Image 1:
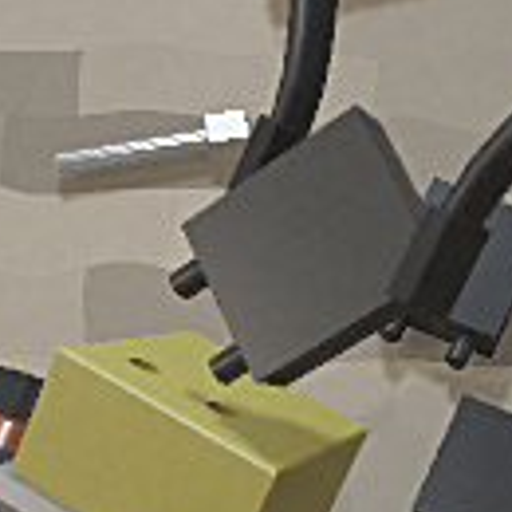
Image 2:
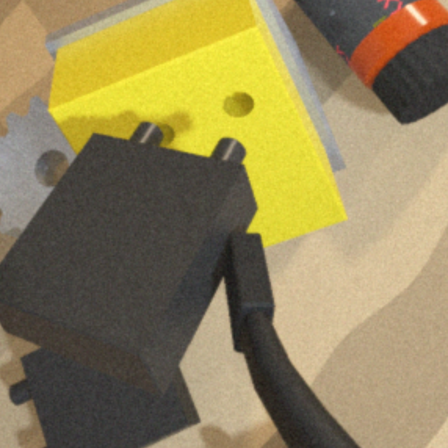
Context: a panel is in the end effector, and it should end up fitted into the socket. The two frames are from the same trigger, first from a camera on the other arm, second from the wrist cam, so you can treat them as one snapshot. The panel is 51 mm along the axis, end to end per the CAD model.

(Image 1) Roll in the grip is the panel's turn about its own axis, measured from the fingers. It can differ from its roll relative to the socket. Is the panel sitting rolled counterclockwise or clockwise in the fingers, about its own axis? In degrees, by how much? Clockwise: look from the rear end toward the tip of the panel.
counterclockwise, 20.7 degrees
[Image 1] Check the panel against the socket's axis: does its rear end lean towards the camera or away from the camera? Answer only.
towards
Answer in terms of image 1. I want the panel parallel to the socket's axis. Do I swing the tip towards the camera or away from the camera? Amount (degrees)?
towards, 11.6 degrees
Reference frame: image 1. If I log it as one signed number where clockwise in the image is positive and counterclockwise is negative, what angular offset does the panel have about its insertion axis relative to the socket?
10.9°
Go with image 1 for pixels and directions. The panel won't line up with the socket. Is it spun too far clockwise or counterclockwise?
It's spun 10.9° too far clockwise.
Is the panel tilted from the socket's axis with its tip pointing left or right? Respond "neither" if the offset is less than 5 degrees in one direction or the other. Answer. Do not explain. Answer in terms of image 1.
left
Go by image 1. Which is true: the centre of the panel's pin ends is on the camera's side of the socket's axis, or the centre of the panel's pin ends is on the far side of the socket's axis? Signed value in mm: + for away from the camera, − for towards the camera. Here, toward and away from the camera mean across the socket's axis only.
-5.5
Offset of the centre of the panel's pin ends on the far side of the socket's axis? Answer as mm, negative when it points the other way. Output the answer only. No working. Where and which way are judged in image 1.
-5.5
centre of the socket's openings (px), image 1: (183, 387)
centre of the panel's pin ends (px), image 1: (197, 330)
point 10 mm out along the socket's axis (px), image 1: (202, 344)
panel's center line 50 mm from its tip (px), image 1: (407, 194)
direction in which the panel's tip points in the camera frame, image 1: [-0.81, 0.47, 0.34]
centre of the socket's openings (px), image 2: (198, 120)
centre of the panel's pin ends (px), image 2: (191, 137)
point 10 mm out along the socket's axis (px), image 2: (201, 146)
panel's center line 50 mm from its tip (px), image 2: (68, 339)
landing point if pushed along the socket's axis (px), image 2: (187, 101)
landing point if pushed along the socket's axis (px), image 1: (171, 390)
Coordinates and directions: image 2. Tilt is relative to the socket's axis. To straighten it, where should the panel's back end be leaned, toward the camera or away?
It should be leaned toward the camera.
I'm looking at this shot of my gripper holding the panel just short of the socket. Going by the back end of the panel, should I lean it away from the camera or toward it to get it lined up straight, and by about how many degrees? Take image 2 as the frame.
Toward the camera, 13.0°
